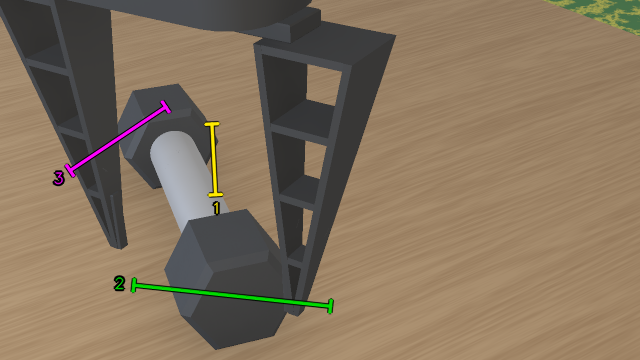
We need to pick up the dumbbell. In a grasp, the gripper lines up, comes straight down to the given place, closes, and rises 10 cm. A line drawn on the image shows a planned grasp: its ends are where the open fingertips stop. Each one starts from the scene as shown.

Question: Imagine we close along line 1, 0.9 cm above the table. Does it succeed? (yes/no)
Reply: no

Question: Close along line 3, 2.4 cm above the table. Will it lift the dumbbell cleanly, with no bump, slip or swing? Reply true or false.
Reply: false
